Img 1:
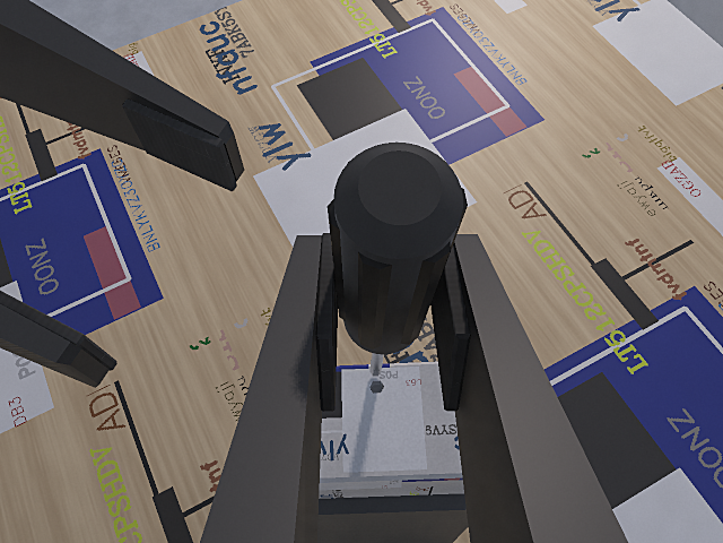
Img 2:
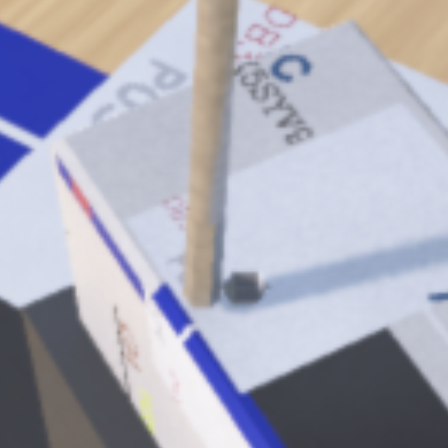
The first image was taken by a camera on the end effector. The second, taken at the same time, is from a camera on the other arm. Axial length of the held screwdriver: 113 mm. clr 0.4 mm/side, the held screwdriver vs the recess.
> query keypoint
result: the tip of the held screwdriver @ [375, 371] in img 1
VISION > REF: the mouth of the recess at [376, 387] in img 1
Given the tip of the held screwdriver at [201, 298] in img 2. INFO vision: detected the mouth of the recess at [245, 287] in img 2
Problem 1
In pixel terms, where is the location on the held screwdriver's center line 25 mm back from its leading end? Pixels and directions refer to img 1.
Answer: [378, 352]

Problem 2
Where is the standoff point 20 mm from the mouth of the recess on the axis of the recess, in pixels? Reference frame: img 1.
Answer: [375, 362]

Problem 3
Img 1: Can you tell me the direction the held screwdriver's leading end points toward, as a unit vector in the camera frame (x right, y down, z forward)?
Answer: [0.01, 0.34, 0.94]

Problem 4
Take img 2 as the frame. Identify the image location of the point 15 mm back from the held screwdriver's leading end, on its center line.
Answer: [209, 166]

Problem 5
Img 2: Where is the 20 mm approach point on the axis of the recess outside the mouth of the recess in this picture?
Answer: [230, 127]

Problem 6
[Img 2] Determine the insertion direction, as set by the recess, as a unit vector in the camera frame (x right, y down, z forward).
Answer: [0.05, 0.71, 0.71]

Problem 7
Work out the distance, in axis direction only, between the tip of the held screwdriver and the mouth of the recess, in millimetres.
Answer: 1.3

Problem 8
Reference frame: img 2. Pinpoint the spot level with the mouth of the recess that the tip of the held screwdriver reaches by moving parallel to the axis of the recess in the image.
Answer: [202, 307]

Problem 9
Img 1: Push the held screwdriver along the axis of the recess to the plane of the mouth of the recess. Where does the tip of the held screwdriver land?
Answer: [375, 372]

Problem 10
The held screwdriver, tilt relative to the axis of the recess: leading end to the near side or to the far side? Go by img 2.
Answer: Near side

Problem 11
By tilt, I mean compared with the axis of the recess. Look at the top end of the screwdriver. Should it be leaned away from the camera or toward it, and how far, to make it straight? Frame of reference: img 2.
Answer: Toward the camera, 5 degrees

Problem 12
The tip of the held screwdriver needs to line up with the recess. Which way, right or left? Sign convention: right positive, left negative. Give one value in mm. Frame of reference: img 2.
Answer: 3.8

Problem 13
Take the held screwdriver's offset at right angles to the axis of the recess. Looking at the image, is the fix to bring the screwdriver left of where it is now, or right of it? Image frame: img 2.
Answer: The fix is to bring it right.

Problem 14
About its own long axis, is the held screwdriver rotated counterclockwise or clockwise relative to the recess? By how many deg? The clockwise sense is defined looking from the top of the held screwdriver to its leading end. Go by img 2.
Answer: 2° clockwise

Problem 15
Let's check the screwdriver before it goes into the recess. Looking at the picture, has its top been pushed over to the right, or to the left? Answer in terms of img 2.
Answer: Right

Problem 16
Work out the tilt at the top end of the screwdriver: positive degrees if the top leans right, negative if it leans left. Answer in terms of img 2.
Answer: +7°

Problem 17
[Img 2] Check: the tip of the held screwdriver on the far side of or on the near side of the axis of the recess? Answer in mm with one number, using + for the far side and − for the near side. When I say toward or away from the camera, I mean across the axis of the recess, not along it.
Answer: -1.8

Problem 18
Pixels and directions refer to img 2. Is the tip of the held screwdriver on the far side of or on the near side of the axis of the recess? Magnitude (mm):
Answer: 1.8 mm to the near side

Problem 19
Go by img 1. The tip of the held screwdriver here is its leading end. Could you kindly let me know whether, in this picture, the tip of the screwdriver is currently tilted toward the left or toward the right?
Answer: The tip is tilted toward the left.

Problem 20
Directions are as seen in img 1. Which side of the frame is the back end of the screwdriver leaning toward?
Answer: Right
